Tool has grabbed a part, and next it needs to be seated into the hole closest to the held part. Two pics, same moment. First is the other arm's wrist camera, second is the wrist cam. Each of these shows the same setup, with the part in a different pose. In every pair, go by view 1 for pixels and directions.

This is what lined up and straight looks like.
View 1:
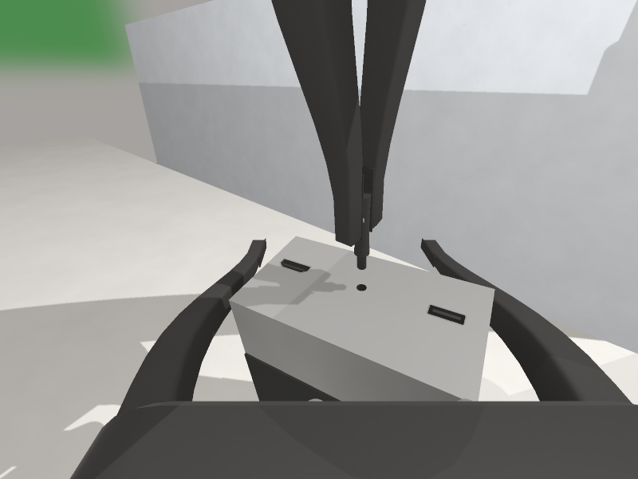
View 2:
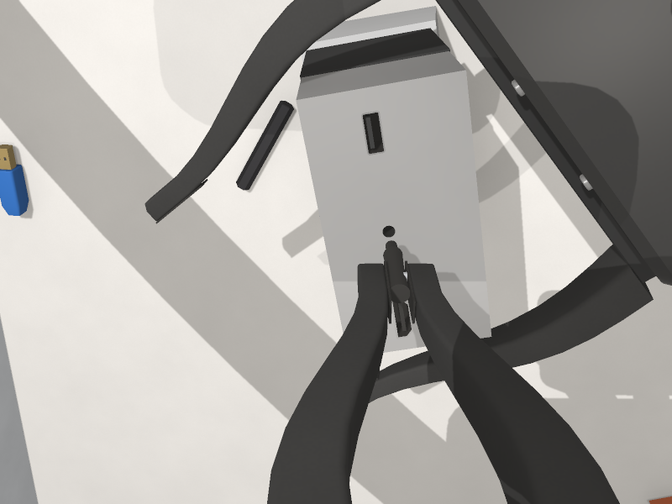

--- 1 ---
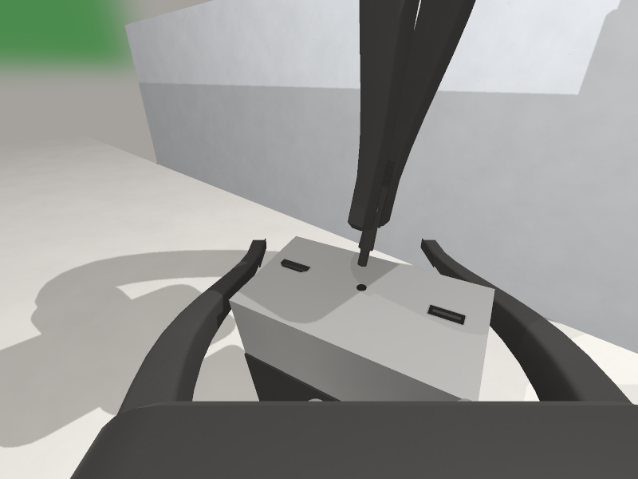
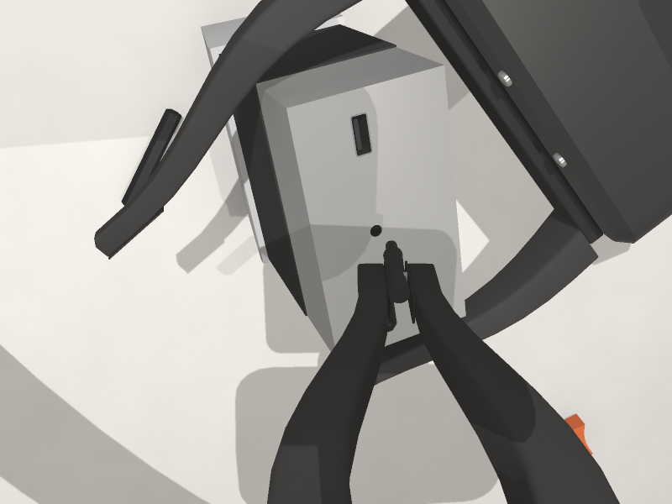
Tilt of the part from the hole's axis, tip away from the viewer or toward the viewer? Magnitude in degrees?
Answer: 17.3° toward
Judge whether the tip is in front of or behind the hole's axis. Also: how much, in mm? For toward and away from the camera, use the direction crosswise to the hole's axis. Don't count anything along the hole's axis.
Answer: 0.1 mm behind
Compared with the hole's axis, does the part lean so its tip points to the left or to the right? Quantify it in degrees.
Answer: 11.6° left
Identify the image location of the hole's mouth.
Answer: (361, 287)
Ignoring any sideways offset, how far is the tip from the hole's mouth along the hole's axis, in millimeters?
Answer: 11.7 mm

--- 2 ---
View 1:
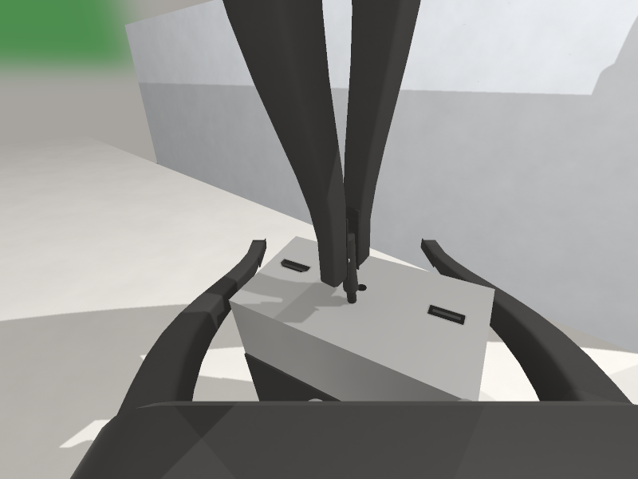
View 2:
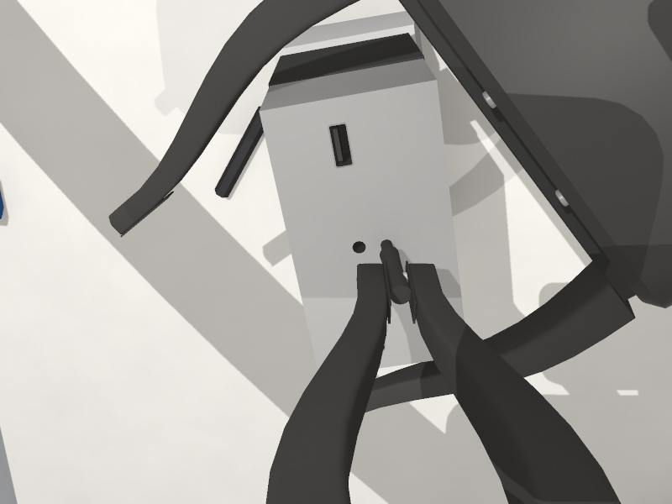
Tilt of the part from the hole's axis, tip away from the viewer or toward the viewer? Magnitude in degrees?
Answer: 2.4° away
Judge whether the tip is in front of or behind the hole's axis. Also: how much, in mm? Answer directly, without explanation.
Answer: 7.5 mm in front
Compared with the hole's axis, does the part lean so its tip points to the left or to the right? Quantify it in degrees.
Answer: 3.0° right
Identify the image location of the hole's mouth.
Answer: (361, 287)
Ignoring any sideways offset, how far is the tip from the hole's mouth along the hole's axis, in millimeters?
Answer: 0.3 mm

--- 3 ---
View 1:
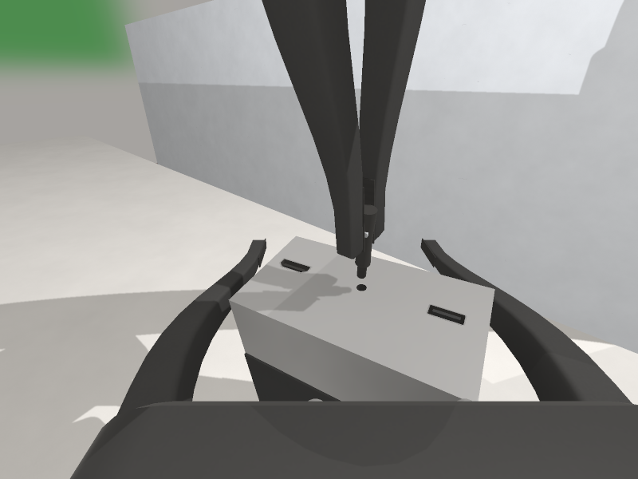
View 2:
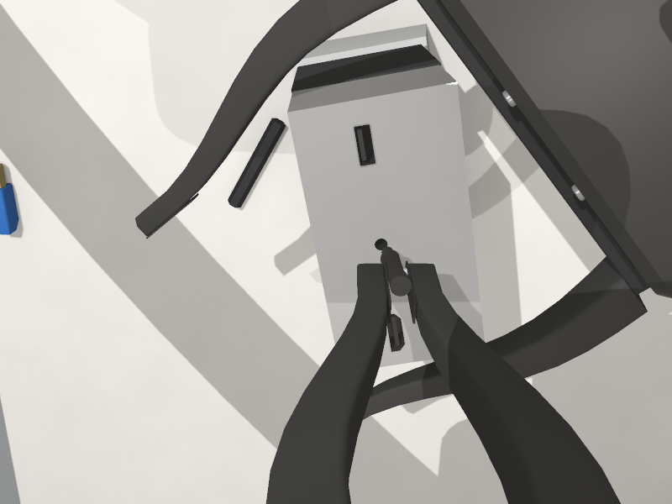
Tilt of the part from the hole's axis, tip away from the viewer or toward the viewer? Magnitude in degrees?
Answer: 5.1° away
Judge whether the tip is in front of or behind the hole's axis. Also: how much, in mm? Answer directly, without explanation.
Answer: 1.5 mm in front
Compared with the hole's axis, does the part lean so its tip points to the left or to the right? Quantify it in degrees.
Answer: 4.1° left
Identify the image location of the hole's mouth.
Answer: (361, 287)
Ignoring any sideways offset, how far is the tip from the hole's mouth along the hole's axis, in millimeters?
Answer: 7.7 mm
